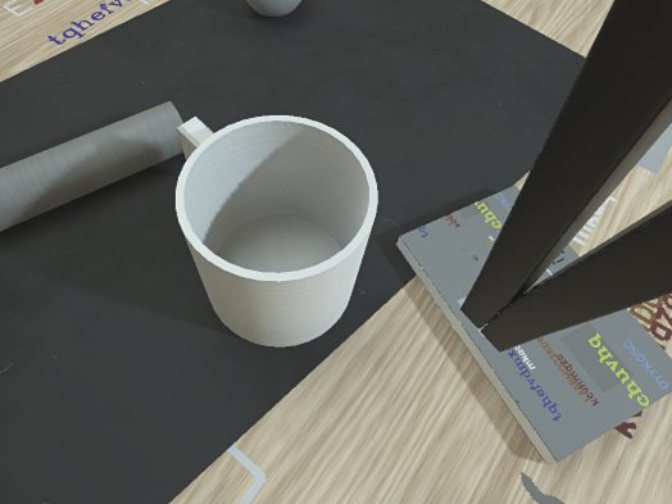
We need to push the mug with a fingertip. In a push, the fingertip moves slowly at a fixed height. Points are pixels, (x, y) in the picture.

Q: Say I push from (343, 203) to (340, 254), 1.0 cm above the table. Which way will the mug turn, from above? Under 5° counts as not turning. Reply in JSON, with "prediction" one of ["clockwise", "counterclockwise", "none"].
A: {"prediction": "clockwise"}
